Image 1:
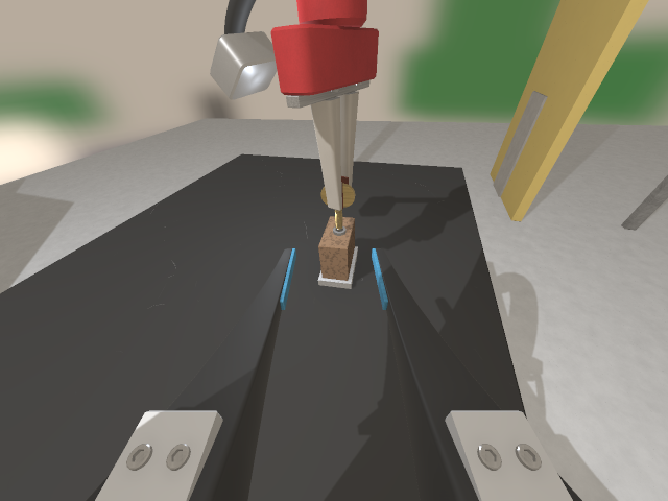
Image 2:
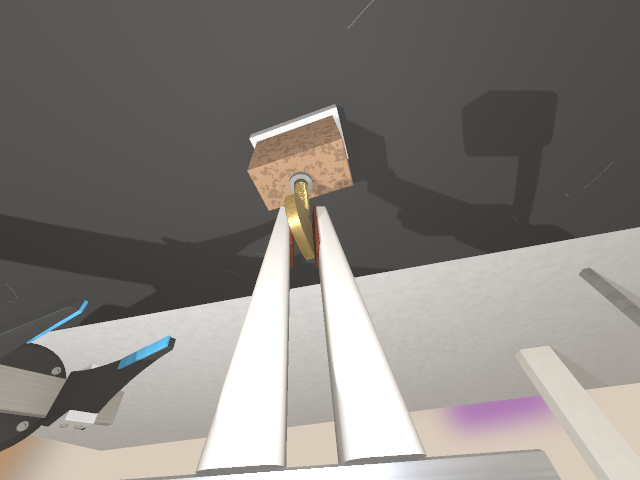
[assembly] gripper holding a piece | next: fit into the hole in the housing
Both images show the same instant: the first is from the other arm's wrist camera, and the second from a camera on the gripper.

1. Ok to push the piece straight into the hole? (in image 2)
Yes. It's lined up and straight, so push it straight in.
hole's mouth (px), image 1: (339, 229)
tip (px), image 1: (339, 227)
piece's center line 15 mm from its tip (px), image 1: (338, 215)
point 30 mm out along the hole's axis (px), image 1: (338, 204)
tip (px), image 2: (301, 187)
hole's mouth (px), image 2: (300, 185)
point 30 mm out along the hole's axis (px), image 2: (302, 215)
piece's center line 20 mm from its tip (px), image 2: (301, 206)
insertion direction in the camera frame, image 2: [-0.06, -0.64, 0.77]
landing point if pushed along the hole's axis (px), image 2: (300, 185)
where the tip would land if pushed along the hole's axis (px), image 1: (339, 229)
